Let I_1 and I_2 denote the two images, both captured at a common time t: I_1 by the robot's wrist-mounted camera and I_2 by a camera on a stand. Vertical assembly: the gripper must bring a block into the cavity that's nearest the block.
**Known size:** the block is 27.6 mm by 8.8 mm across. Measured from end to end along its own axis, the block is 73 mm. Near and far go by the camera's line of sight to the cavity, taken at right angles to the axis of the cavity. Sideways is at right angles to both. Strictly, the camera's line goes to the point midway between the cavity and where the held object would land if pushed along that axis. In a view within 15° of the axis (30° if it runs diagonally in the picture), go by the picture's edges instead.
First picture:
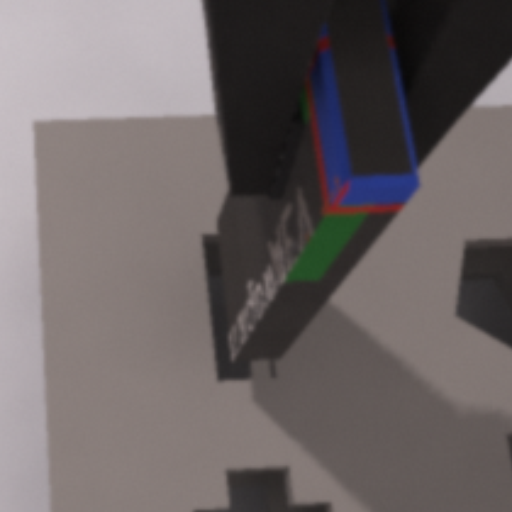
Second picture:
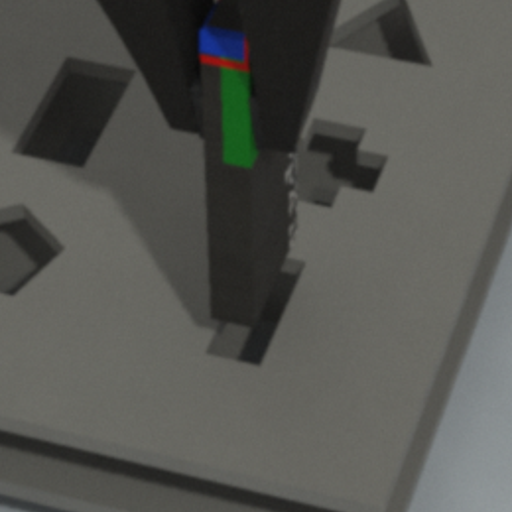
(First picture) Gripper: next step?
It's lined up and straight, so guide it straight in.
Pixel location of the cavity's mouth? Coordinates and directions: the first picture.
(238, 304)
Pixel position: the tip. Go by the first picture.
(246, 290)
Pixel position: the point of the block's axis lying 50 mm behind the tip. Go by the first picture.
(314, 166)
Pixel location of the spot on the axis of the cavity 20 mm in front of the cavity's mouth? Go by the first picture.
(258, 266)
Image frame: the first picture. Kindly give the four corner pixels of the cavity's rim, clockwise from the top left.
(201, 234), (257, 232), (276, 378), (217, 381)
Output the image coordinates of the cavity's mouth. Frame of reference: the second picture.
(256, 306)
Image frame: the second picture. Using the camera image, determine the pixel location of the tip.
(254, 278)
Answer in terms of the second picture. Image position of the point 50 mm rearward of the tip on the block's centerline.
(250, 84)
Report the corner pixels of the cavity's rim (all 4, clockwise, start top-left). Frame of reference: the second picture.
(253, 250), (306, 261), (260, 366), (205, 353)
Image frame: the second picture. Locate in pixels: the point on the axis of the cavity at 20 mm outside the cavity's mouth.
(254, 234)
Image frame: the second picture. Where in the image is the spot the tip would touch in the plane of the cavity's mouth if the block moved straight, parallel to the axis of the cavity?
(255, 306)
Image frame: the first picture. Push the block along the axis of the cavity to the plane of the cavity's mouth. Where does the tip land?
(239, 304)
